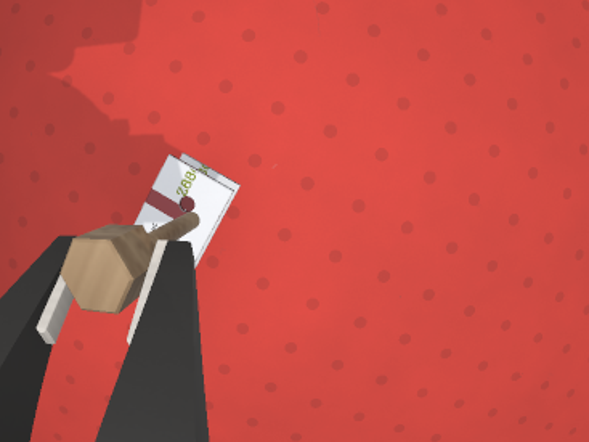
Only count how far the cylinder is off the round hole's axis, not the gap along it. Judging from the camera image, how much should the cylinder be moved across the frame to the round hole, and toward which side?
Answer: 9.0 mm toward the left

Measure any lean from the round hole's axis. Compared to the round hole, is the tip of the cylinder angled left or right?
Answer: Right.

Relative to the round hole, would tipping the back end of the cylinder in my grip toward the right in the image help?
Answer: Yes
